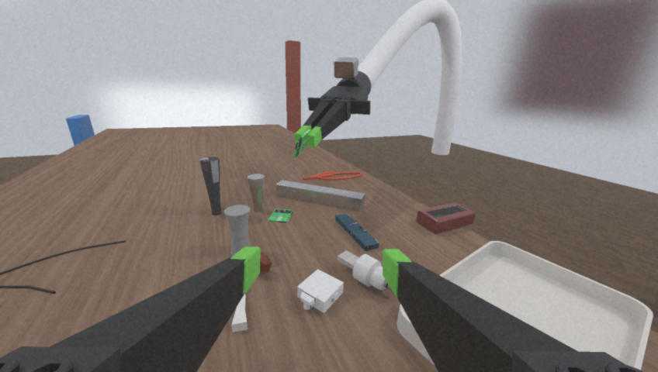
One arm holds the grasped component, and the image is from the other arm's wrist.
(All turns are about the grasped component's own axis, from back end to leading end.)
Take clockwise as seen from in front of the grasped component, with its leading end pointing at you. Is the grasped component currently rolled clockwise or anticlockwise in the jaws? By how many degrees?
Clockwise, 20 deg
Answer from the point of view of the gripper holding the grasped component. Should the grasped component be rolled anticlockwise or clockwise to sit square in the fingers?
Clockwise
